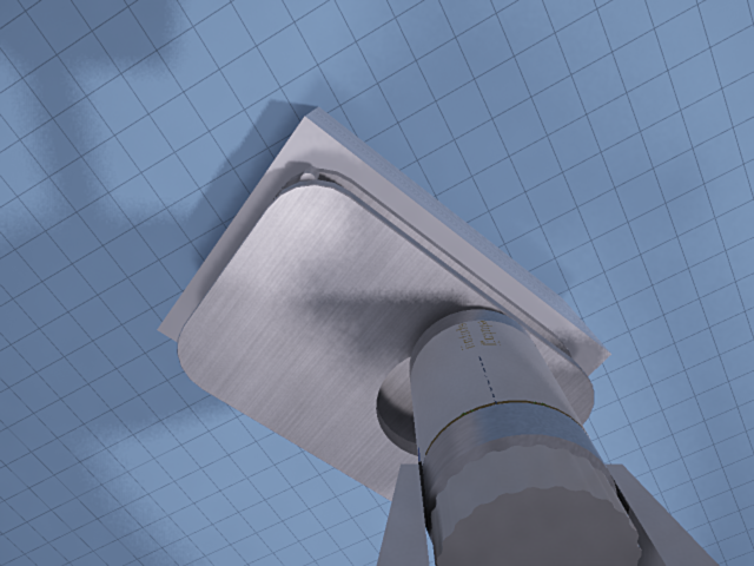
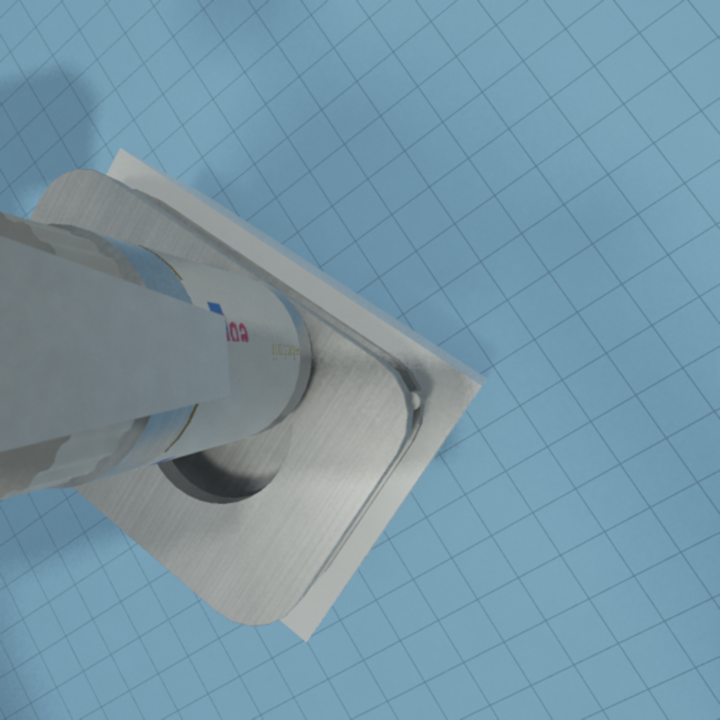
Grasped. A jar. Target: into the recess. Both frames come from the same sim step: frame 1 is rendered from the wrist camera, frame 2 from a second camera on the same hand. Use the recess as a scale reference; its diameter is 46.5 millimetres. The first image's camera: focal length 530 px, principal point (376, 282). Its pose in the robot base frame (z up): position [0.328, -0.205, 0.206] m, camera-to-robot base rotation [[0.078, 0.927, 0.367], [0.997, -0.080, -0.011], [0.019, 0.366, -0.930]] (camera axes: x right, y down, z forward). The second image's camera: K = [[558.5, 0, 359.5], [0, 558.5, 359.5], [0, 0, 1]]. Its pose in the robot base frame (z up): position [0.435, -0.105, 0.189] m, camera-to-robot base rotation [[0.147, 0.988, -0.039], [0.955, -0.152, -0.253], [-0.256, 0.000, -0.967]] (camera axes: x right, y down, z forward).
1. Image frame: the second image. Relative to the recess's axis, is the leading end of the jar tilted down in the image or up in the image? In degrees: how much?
0°
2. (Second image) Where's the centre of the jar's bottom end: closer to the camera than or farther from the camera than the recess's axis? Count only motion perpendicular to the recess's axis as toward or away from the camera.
closer
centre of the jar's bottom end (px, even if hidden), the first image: (472, 364)
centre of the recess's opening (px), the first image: (440, 406)
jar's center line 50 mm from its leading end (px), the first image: (504, 464)
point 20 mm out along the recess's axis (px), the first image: (449, 442)
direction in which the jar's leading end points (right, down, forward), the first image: [0.00, -0.37, 0.93]
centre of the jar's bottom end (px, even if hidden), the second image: (240, 357)
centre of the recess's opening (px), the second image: (216, 422)
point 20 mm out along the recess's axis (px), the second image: (176, 430)
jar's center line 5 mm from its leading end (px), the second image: (231, 357)
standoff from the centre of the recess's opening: 1.6 mm
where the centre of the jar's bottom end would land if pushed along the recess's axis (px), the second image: (243, 357)
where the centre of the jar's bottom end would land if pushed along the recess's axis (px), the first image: (471, 362)
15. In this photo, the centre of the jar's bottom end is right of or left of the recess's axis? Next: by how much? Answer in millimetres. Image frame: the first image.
right, 14.5 mm
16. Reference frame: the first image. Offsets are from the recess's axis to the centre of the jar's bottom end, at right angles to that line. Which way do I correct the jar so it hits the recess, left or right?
left
